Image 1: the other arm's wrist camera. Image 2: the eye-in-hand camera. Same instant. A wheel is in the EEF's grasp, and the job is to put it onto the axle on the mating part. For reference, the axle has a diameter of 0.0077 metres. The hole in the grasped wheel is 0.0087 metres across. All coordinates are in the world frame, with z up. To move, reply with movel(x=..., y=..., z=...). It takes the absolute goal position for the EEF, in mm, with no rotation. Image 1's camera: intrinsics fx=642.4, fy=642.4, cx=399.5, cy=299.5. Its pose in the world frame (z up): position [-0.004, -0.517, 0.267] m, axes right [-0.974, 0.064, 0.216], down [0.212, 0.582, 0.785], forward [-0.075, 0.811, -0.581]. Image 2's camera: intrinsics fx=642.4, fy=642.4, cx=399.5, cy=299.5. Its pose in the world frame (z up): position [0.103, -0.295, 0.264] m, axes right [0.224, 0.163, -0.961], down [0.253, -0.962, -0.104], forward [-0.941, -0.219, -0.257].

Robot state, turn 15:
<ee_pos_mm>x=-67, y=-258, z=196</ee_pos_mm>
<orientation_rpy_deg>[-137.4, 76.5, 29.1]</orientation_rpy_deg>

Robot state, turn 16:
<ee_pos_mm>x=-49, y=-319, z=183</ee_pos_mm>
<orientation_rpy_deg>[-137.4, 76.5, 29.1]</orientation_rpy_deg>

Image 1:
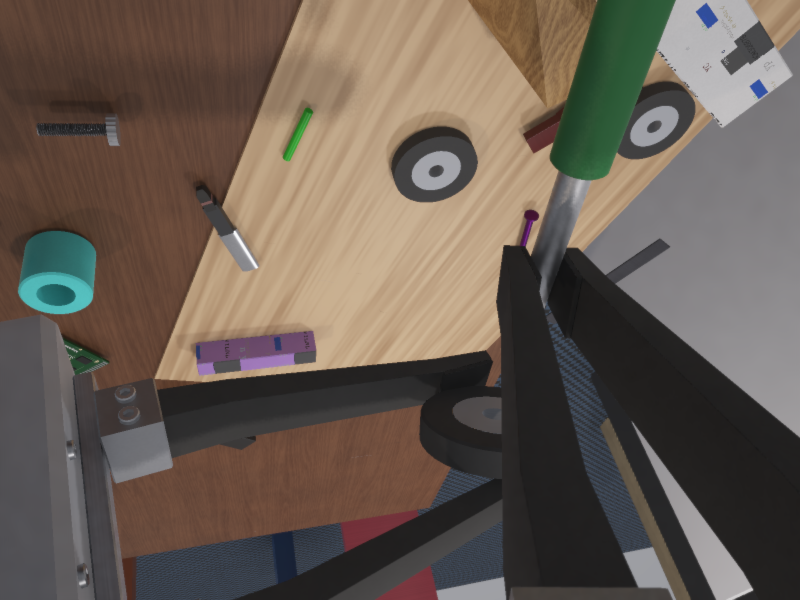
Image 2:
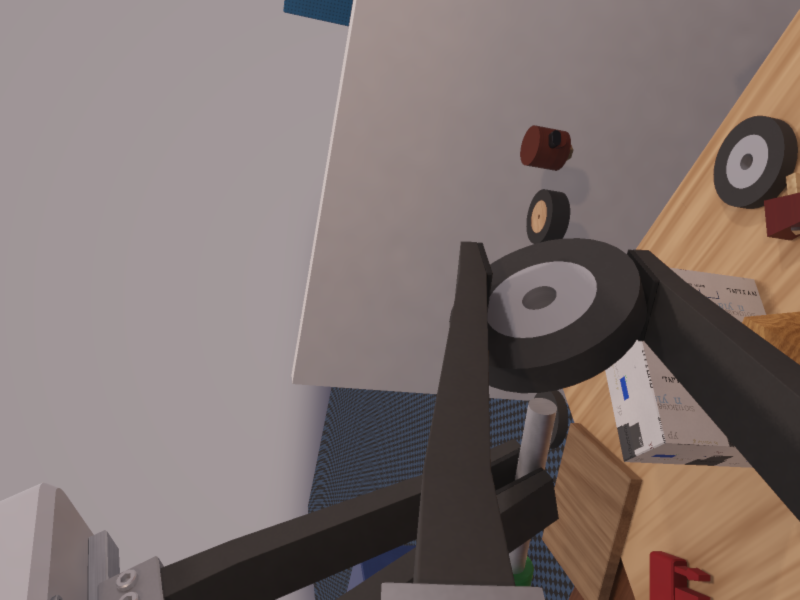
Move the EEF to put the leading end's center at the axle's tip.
movel(x=-55, y=-344, z=176)
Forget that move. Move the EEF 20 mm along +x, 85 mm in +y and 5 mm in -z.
movel(x=-29, y=-234, z=178)
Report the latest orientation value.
[-137.4, 76.5, 29.1]
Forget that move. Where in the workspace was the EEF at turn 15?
x=-67, y=-258, z=196
